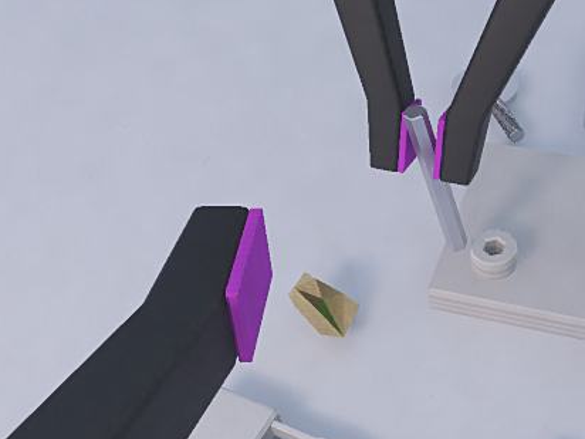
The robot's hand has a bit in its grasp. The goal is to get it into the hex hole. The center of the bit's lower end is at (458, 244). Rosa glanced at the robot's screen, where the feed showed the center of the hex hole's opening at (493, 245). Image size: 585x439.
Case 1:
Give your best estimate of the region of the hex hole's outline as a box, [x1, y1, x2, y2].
[483, 238, 503, 253]
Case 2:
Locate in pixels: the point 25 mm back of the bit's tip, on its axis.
(439, 188)
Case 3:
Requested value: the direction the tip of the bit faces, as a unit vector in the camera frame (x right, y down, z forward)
[0.21, 0.67, 0.71]
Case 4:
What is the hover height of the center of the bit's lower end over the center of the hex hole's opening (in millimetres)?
1.7
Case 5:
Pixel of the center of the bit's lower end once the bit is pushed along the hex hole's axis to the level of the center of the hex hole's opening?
(458, 248)
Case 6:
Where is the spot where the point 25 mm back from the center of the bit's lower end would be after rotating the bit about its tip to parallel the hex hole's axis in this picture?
(454, 183)
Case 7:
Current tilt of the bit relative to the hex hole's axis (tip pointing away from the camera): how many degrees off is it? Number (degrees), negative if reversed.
2.8
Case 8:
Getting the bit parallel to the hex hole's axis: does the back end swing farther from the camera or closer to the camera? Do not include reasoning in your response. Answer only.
Farther
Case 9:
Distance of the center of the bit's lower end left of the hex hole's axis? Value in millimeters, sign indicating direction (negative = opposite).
10.3
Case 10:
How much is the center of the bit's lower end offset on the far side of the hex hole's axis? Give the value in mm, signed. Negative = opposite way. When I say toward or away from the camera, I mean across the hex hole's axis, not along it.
-0.4
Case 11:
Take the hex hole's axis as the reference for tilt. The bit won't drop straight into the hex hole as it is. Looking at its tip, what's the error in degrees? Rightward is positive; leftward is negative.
+9.2°
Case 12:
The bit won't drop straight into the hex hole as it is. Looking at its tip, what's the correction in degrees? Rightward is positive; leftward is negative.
-9.2°
